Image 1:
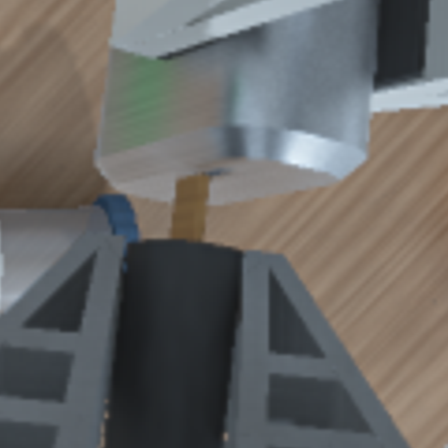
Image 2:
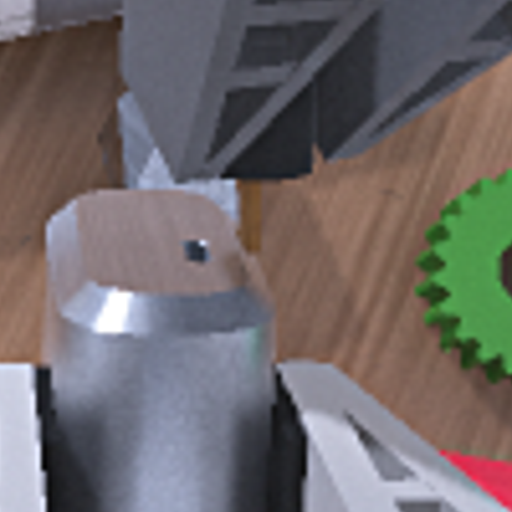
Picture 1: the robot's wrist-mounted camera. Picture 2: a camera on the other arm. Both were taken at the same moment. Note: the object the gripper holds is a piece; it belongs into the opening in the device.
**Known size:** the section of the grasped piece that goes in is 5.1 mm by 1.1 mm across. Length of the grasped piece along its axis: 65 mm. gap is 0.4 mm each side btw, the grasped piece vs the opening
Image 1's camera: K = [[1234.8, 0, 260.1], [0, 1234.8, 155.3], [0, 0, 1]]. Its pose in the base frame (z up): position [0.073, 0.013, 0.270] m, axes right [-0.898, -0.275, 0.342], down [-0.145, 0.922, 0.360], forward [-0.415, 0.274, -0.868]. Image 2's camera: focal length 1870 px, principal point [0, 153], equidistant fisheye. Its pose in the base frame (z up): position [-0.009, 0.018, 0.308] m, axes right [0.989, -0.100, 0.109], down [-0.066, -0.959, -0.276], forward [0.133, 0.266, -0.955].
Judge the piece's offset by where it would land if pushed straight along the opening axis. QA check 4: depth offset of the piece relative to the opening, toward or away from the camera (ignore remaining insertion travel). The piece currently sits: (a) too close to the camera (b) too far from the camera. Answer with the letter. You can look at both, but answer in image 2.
a
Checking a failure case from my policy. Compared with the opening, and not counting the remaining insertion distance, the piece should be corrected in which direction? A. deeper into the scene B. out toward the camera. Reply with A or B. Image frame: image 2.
A
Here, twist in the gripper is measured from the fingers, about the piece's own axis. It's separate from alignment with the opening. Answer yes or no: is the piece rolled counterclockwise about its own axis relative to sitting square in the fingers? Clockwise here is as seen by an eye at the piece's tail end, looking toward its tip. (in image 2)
No
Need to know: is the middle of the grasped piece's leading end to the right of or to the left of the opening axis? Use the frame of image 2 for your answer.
Right
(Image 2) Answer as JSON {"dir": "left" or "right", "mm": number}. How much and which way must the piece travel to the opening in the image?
{"dir": "left", "mm": 4.0}
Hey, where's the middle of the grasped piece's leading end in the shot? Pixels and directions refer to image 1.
[193, 176]
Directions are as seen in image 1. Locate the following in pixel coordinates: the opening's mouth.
[214, 174]
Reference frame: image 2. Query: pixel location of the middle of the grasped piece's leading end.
[248, 244]
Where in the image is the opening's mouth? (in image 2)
[198, 250]
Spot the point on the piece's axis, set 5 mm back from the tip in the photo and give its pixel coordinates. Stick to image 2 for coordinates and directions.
[250, 183]
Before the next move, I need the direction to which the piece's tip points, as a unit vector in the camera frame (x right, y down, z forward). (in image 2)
[0.00, 0.97, 0.23]
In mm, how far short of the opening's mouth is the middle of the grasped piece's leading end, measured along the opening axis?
1.3 mm
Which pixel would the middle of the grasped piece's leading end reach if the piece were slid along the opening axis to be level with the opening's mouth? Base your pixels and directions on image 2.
[247, 259]
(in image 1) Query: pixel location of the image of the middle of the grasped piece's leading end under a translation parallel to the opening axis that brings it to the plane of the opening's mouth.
[195, 163]
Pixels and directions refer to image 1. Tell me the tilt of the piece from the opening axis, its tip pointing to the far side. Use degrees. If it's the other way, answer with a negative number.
-1.1
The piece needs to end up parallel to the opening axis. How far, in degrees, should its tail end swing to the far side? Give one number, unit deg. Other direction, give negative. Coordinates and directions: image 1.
-1.1
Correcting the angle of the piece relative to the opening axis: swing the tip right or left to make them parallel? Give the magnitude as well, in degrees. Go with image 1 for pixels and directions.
Left, 0.3°
